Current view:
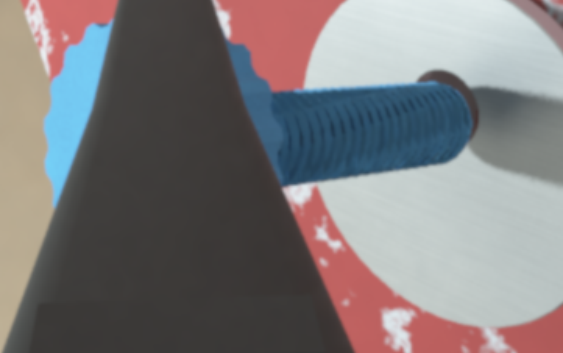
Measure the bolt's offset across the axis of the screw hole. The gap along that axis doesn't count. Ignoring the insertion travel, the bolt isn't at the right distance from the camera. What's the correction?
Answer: Move it farther from the camera.
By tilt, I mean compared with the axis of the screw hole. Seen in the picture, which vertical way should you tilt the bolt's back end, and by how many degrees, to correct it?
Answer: Down, 10°
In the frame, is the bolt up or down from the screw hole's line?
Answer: It's down from the line in the frame.
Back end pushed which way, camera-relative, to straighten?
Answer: Away from the camera.
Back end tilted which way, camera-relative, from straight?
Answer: Toward the camera.
